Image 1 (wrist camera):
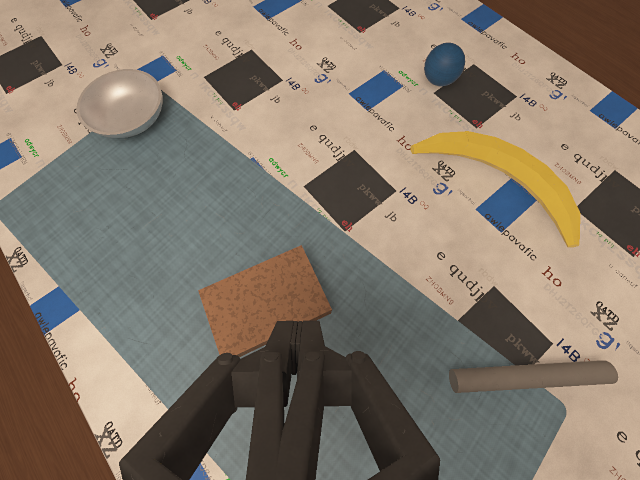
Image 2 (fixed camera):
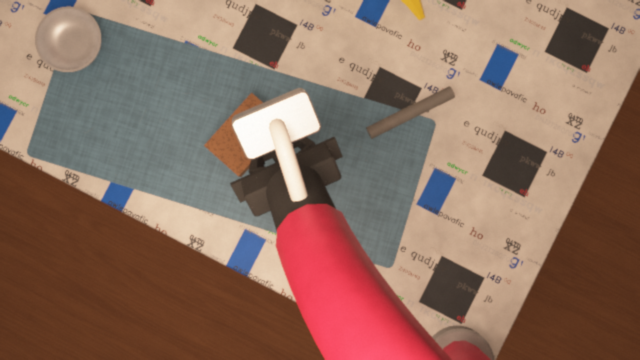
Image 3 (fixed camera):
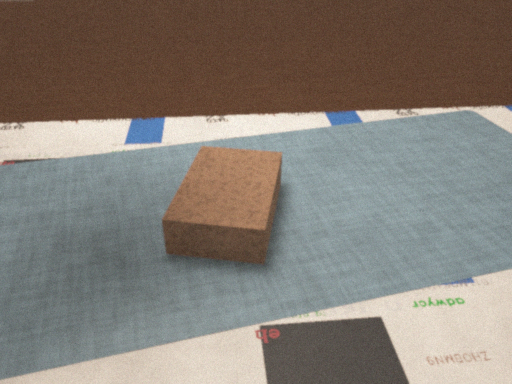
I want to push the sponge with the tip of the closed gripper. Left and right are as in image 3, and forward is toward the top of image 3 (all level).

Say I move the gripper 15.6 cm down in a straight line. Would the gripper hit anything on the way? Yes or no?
Yes
